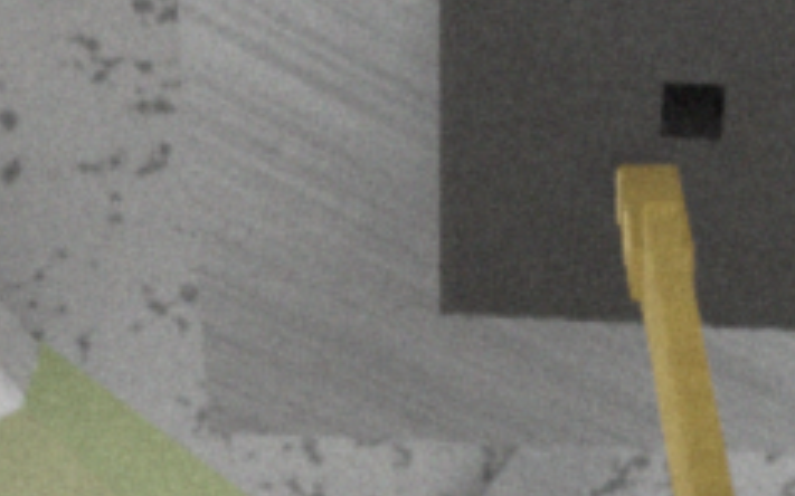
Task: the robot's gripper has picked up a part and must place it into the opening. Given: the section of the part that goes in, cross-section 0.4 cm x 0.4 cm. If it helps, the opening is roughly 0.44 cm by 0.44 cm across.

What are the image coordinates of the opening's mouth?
(692, 111)
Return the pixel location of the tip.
(647, 190)
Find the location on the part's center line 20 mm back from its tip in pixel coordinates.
(674, 341)
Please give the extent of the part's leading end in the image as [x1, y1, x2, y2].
[618, 164, 676, 215]
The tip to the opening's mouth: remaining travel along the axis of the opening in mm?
4 mm
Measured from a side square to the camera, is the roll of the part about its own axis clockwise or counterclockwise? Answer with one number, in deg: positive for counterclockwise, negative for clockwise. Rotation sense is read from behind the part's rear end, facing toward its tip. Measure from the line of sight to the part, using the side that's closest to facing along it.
-10
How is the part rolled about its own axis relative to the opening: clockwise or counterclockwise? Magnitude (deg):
2° counterclockwise
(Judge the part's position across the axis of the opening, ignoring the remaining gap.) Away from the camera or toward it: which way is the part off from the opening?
away
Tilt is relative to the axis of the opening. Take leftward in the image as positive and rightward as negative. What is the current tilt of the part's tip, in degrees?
4°
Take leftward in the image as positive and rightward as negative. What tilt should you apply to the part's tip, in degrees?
-4°
